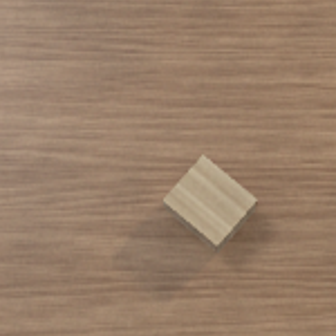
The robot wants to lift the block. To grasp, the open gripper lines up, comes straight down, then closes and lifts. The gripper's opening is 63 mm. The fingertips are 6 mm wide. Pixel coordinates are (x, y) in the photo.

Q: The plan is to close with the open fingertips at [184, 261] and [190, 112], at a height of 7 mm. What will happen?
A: It slips out as the fingers close.
